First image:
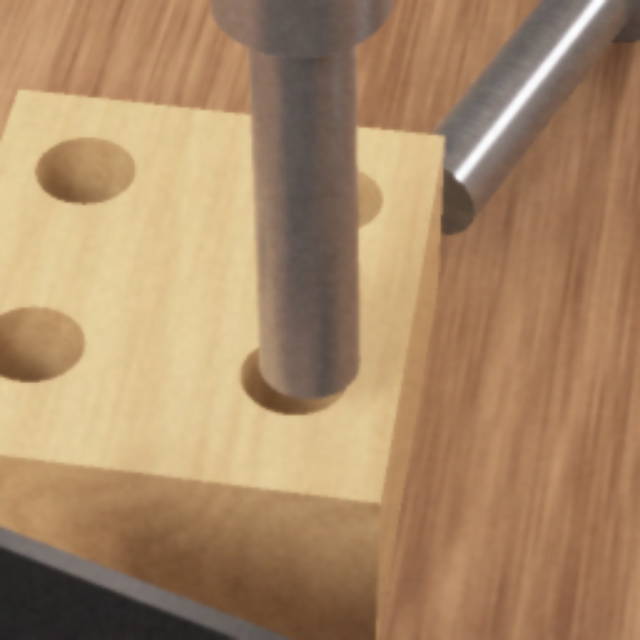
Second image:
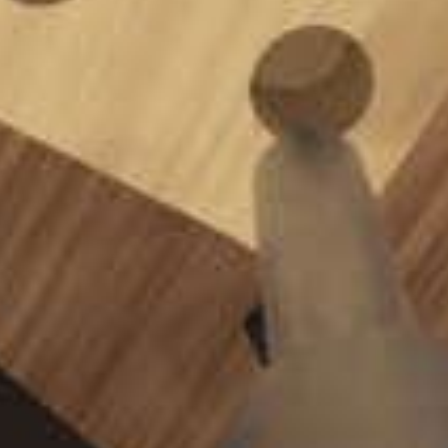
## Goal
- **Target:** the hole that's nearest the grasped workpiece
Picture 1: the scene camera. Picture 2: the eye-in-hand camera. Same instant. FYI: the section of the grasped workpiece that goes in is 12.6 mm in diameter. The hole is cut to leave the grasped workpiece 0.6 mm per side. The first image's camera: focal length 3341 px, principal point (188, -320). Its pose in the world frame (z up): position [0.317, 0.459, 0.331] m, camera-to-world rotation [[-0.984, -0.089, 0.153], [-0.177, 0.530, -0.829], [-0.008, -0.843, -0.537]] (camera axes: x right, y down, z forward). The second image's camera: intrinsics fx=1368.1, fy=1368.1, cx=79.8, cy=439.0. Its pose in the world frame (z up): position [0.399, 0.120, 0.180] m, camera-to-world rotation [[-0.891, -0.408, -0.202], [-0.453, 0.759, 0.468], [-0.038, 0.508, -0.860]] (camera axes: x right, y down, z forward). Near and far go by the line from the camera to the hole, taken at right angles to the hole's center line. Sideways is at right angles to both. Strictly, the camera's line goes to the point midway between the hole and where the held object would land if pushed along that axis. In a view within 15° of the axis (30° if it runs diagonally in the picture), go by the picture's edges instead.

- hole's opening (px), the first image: (294, 376)
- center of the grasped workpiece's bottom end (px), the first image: (309, 362)
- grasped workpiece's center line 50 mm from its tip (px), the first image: (302, 47)
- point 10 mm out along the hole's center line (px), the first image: (295, 317)
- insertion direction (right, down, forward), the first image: [0.01, 0.84, 0.54]
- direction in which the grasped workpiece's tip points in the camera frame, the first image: [0.04, 0.84, 0.55]
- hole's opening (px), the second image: (311, 87)
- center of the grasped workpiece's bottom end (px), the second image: (309, 184)
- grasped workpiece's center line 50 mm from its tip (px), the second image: (356, 408)
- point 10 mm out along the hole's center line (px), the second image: (321, 114)
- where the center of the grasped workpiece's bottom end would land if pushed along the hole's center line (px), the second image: (300, 154)
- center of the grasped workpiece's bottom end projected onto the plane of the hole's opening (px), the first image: (308, 419)

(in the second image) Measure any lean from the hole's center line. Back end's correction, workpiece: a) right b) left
a

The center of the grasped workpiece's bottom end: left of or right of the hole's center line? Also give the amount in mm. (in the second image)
left, 4 mm

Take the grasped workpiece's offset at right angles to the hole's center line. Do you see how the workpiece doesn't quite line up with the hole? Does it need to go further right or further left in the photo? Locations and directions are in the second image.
It needs to go further right.

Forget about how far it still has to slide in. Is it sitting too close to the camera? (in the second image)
No
